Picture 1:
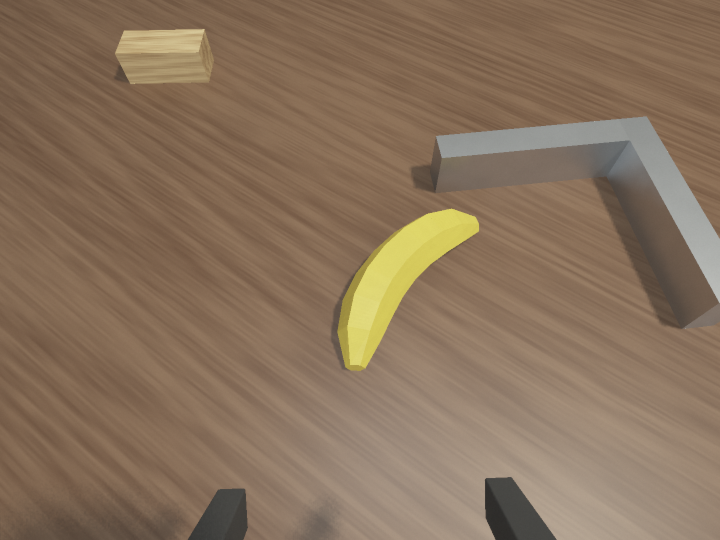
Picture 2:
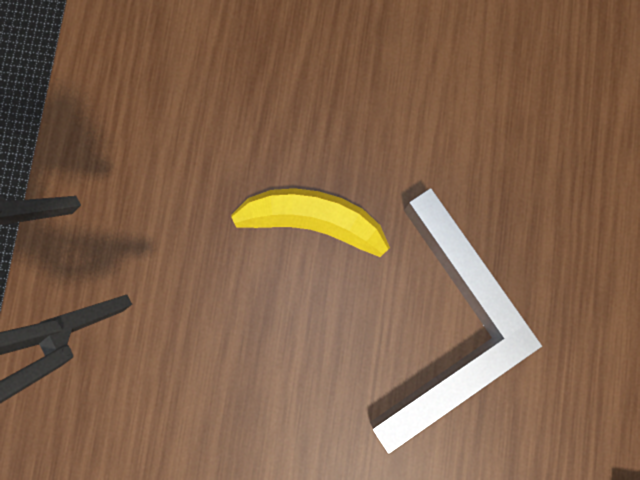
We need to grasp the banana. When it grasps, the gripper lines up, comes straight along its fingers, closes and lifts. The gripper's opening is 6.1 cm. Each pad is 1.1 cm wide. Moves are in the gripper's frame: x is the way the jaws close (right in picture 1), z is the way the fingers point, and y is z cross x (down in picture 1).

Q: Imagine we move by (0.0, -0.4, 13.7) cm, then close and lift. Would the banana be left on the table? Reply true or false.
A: true

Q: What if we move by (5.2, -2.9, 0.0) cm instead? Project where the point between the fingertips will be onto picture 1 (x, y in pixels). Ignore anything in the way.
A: (567, 385)

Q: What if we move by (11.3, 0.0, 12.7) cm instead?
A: (576, 355)

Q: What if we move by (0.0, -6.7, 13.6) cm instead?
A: (355, 236)

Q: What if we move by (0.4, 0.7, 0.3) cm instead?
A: (383, 522)

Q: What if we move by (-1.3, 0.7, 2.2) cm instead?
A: (321, 485)

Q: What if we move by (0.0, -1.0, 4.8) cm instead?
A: (362, 399)
